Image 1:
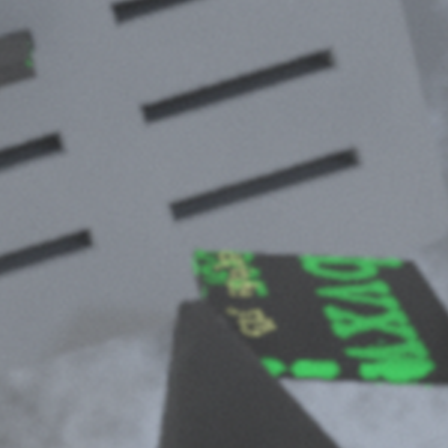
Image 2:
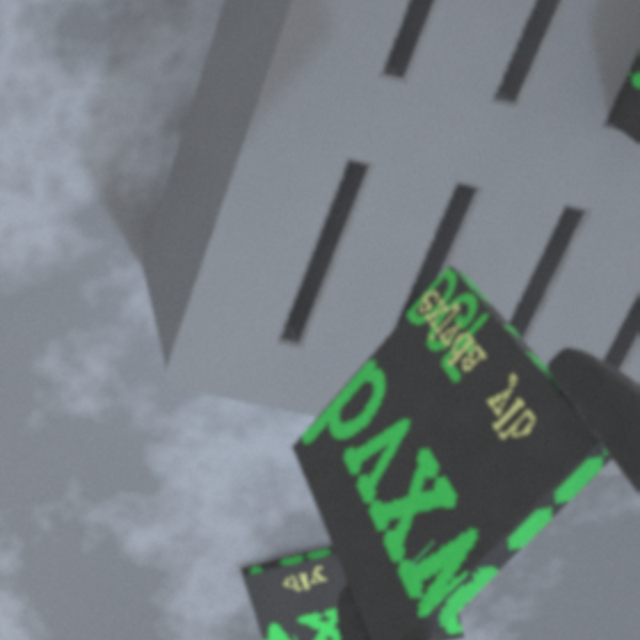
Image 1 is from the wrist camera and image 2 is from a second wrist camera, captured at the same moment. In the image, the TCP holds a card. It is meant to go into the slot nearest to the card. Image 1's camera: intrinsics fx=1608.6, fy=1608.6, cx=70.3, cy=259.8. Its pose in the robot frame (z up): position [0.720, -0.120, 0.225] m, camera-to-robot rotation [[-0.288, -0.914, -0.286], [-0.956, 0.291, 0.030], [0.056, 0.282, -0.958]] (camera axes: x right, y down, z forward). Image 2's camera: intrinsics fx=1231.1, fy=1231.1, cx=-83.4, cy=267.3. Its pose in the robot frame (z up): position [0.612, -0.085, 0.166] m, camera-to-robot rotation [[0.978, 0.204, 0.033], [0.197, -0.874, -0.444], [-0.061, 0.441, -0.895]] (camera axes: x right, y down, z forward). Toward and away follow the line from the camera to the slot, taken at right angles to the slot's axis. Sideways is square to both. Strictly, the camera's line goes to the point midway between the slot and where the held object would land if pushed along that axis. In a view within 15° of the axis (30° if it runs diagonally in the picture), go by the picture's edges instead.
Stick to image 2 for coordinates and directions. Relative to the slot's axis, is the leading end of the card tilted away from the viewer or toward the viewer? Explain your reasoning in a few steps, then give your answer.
If it were straight, the card would be seen about 34° from end-on
It's seen about 32° from end-on
Its back end leans 34 - 32 = 2° toward the viewer, so its leading end points away from the viewer
So: away

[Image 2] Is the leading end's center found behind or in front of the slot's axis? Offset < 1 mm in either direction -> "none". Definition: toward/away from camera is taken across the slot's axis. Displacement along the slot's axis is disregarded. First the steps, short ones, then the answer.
Image 2: leading end at [375, 363], slot at [323, 256]
Image 1: leading end at [302, 263], slot at [265, 185]
Let g be the gap along the axis, d the offset away from image 2's camera, and s the offset to the right in image 2
s ≈ -0.5 mm
In image 2 it looks 11.6 mm out along the axis: 0.49 g + 0.87 d = 11.6
In image 1 it looks -1.7 mm across the axis (right is positive): 0.91 d - 0.41 s = -1.7
Solving: g = 27.4 mm, d = -2.1 mm
So: in front

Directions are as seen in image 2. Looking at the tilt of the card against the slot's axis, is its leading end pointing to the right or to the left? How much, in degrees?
left, 2°

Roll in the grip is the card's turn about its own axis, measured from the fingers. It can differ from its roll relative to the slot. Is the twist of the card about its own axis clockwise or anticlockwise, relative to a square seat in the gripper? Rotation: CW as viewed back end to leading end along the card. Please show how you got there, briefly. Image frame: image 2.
Across its leading end, its midline runs from [299, 450] to [457, 269]
Square in the fingers, that would run from [303, 452] to [453, 266]
So it's rolled about 3° clockwise
So: clockwise

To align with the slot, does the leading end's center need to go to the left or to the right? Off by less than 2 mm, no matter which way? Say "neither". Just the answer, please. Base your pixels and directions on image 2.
neither

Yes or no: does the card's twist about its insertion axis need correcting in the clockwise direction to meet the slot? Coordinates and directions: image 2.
No

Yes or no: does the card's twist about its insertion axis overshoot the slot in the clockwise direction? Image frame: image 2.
Yes
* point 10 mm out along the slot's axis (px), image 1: [279, 205]
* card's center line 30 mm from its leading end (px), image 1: [350, 364]
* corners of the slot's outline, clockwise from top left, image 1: [169, 204], [356, 147], [360, 165], [174, 222]
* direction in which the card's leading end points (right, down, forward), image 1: [-0.01, -0.31, 0.95]
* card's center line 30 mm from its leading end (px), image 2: [485, 544]
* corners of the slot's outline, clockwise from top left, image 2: [350, 161], [370, 166], [299, 344], [280, 340]
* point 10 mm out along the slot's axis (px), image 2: [344, 295]
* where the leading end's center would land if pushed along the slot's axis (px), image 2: [312, 245]
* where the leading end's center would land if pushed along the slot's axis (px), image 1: [259, 201]
